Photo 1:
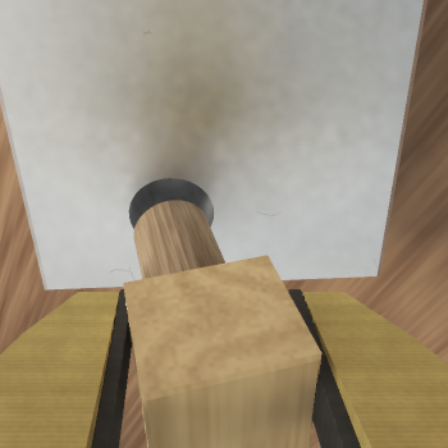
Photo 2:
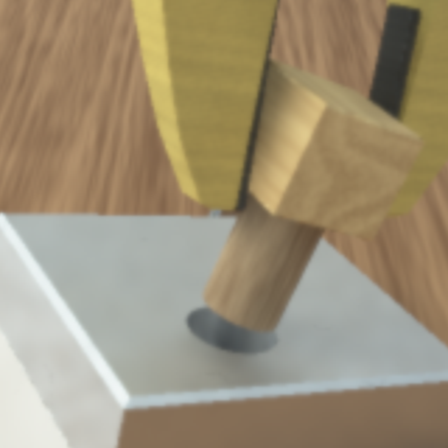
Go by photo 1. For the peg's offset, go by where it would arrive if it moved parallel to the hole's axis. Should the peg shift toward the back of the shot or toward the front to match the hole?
Toward the front
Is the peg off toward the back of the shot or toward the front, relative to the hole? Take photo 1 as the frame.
Toward the back
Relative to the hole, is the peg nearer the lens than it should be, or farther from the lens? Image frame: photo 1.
Farther
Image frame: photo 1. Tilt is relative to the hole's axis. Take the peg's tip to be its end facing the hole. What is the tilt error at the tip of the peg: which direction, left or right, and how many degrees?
Left, 12°
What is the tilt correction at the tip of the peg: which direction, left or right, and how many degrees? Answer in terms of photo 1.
Right, 12°
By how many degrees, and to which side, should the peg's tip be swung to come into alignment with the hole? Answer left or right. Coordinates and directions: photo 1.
12 degrees, right
